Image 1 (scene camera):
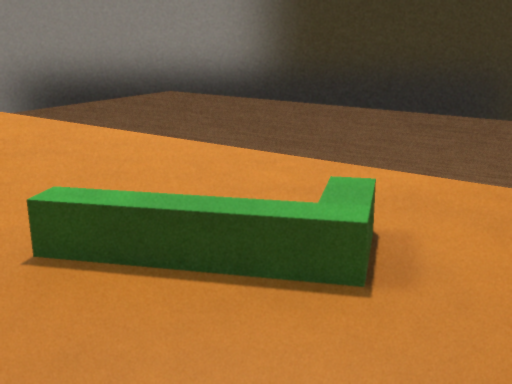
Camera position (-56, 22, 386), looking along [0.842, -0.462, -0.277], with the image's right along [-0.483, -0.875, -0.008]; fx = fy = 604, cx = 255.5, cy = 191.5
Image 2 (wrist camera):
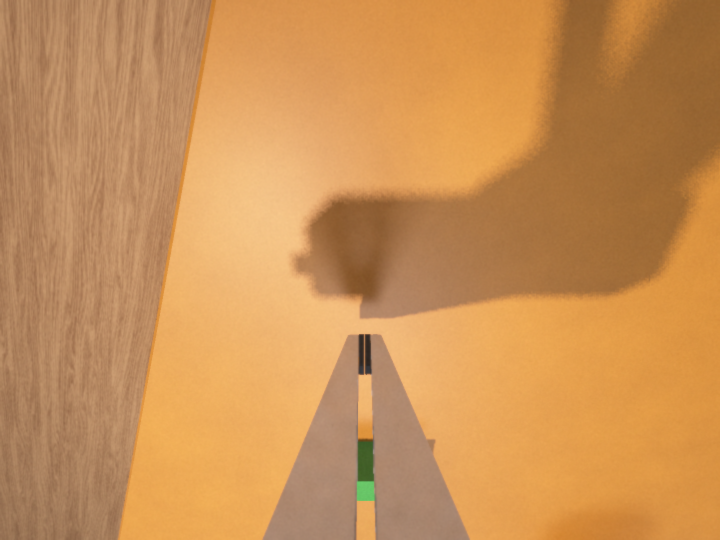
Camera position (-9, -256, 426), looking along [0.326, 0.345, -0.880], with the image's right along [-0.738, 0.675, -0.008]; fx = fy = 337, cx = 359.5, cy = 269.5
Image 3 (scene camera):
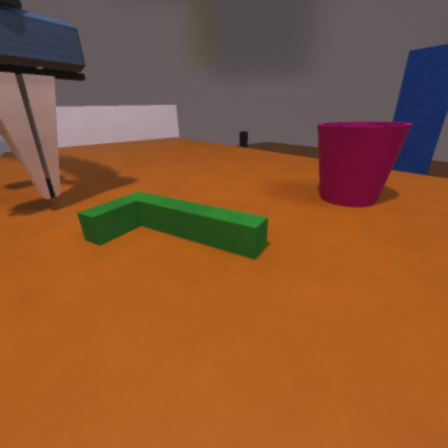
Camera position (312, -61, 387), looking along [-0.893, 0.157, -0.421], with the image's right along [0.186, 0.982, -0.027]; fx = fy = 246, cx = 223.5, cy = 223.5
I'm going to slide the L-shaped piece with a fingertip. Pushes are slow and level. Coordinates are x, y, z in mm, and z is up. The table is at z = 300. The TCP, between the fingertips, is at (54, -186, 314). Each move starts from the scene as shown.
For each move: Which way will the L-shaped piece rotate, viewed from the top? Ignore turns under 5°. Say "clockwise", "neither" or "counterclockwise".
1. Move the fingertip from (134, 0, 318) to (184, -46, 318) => clockwise
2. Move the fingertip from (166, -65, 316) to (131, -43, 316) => counterclockwise
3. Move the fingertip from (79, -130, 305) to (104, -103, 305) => neither
